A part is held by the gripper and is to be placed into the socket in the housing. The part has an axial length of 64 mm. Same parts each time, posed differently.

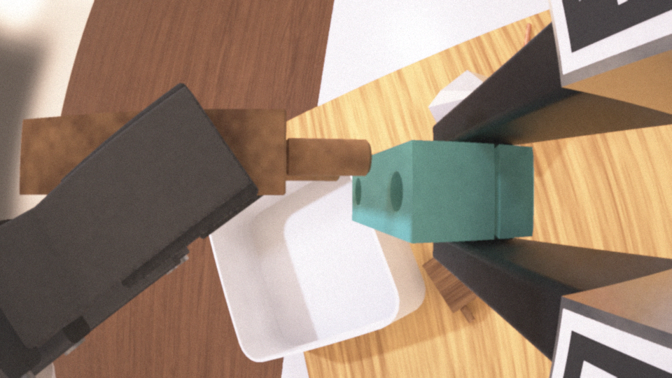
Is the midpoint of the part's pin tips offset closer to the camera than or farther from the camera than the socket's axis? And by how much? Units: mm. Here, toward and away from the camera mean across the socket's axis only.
Farther, 0.5 mm

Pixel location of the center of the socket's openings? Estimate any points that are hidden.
(373, 191)

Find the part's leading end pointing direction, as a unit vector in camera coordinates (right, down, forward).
[0.99, 0.00, 0.15]

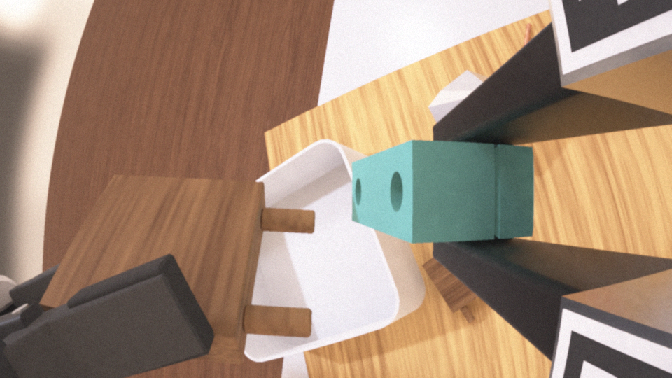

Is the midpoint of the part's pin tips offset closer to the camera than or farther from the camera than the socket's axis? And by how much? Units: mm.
Farther, 11.4 mm

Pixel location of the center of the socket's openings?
(373, 191)

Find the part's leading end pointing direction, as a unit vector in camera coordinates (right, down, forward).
[1.00, 0.05, 0.05]

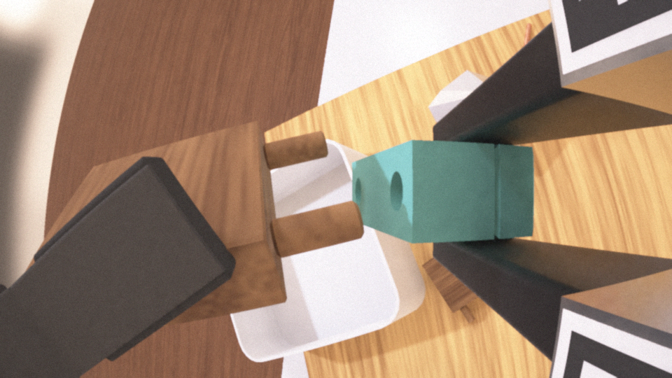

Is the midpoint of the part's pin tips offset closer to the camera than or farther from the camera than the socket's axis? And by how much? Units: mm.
Closer, 5.6 mm

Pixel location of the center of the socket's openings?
(373, 191)

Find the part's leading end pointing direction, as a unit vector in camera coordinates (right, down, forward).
[0.97, -0.23, 0.09]

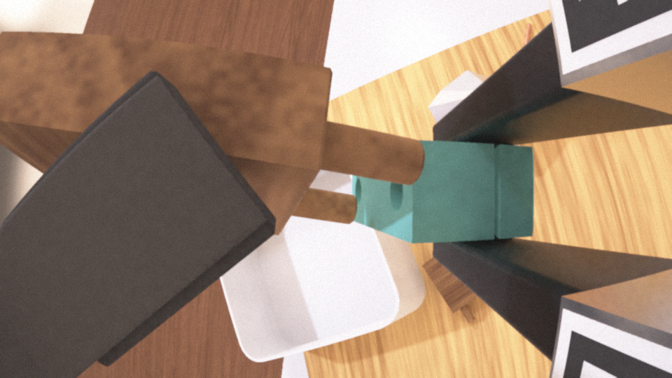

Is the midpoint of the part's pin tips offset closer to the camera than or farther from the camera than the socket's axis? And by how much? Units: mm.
Closer, 15.5 mm

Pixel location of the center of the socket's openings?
(373, 191)

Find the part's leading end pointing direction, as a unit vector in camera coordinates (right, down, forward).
[0.97, 0.16, 0.19]

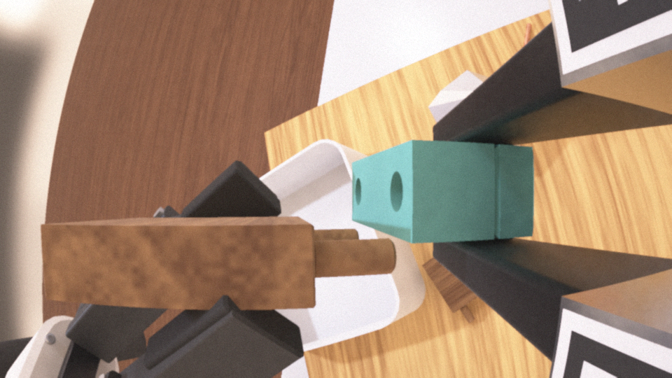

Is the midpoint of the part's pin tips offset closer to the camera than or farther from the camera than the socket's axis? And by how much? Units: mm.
Farther, 1.0 mm

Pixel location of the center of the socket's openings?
(373, 191)

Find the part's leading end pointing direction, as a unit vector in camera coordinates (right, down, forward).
[0.99, -0.01, 0.13]

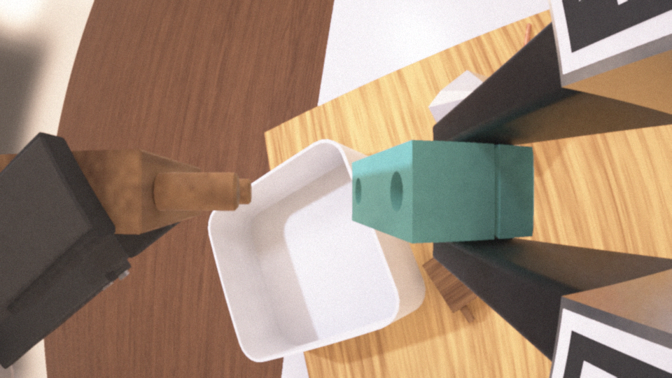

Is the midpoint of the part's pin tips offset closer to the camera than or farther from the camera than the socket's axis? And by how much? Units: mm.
0.0 mm

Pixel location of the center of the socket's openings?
(373, 191)

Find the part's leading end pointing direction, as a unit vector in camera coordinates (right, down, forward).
[0.99, 0.00, 0.15]

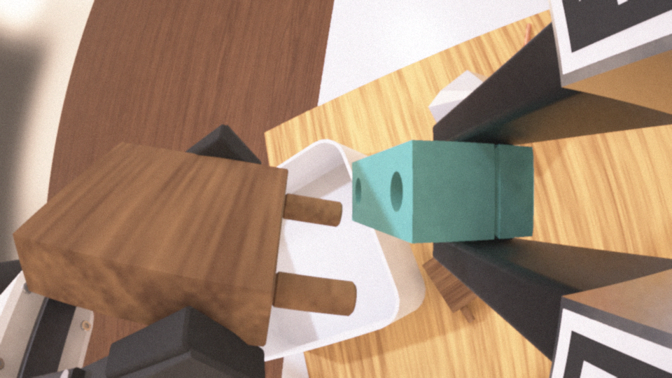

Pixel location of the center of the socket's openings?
(373, 191)

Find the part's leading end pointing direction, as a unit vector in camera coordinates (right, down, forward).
[0.98, 0.16, 0.14]

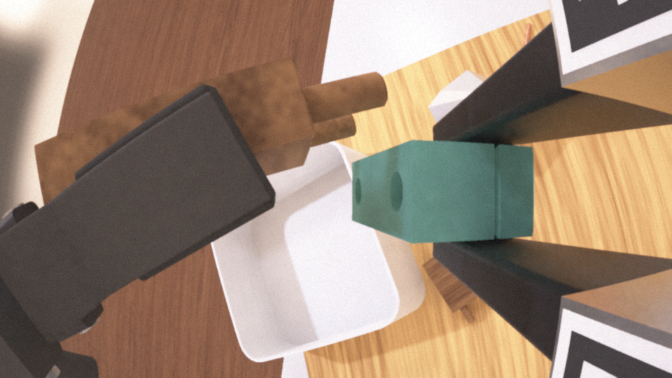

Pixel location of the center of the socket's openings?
(373, 191)

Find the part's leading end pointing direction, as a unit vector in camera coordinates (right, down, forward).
[0.96, -0.27, 0.11]
